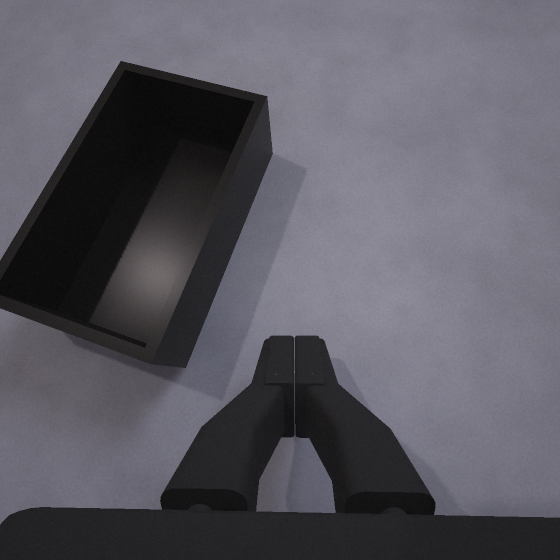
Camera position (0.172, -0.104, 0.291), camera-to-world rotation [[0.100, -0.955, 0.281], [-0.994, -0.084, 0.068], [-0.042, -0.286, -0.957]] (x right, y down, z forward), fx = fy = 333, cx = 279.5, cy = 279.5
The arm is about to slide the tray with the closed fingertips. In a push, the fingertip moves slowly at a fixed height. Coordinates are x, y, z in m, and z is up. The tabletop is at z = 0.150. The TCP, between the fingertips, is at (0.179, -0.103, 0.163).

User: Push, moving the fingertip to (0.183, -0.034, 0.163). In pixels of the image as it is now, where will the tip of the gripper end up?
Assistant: (119, 331)

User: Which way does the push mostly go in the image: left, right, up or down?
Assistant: left

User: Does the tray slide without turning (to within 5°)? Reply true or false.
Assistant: false
